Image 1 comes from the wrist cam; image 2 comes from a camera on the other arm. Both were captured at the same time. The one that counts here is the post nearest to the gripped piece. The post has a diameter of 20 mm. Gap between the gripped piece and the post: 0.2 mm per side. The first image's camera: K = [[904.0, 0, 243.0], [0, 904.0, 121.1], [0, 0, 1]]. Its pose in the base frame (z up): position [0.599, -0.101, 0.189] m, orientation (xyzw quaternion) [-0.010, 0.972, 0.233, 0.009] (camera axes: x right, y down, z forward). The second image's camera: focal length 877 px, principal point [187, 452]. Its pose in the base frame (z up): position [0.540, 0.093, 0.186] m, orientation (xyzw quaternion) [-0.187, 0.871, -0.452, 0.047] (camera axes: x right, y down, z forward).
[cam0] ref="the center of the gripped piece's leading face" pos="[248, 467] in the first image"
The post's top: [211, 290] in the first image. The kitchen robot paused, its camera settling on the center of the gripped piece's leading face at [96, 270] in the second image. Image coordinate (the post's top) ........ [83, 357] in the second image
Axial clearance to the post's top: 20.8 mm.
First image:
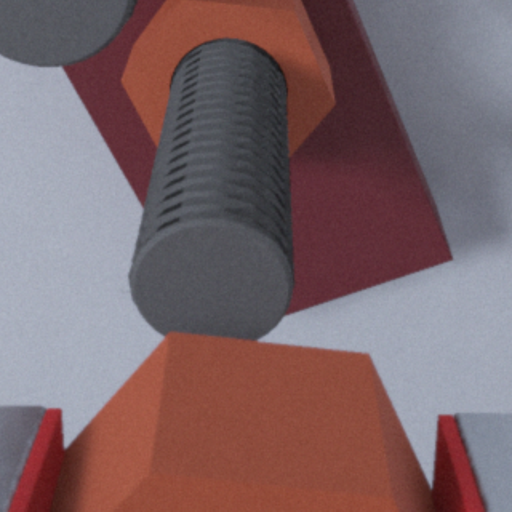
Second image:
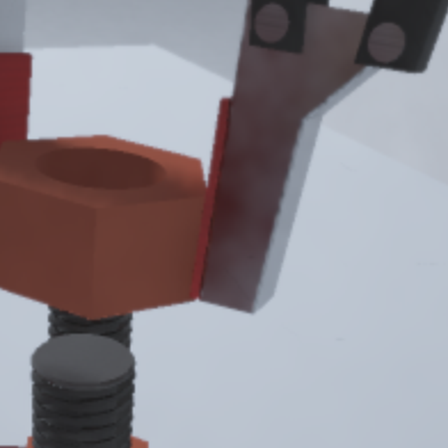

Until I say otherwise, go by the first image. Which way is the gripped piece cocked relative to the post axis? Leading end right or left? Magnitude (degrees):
0 degrees
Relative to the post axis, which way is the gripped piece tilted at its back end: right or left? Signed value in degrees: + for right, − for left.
0
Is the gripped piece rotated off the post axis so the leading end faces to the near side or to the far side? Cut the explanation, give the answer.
Far side
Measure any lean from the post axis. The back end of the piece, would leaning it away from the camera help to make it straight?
Yes
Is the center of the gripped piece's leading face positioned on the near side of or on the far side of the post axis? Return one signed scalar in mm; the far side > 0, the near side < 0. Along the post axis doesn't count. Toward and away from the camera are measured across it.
5.7
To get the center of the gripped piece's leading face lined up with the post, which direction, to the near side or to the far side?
Near side
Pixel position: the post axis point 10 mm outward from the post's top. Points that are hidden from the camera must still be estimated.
[206, 347]
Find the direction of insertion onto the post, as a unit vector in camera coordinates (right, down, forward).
[0.02, -0.45, 0.89]
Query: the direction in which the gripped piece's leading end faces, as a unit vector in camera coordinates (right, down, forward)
[0.02, -0.43, 0.90]
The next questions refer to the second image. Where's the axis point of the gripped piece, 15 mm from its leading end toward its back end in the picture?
[100, 180]
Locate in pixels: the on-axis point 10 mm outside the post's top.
[84, 308]
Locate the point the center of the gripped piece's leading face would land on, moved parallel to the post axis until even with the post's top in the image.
[93, 378]
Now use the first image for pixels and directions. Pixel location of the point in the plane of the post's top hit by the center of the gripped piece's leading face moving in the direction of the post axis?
[251, 330]
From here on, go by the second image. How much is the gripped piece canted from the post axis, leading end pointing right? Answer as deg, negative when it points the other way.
-1
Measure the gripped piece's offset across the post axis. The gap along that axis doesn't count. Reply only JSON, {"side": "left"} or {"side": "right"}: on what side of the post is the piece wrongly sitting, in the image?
{"side": "right"}
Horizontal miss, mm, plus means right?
1.8 mm
